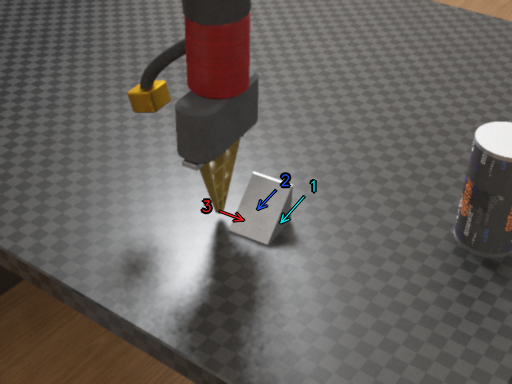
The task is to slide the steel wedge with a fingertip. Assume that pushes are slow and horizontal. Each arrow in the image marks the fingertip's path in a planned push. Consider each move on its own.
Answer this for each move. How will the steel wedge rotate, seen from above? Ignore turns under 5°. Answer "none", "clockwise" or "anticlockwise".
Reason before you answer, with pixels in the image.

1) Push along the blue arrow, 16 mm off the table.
Center of mass: (263, 210)
Path: (275, 190) to (258, 209)
Looking along the push, its line passes 6 mm right of the center of mass.
Pushing on the right turns it counterclockwise.
Answer: anticlockwise

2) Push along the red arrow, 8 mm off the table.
Center of mass: (263, 210)
Path: (219, 211) to (242, 219)
Looking along the push, its line passes 17 mm right of the center of mass.
Pushing on the right turns it counterclockwise.
Answer: anticlockwise
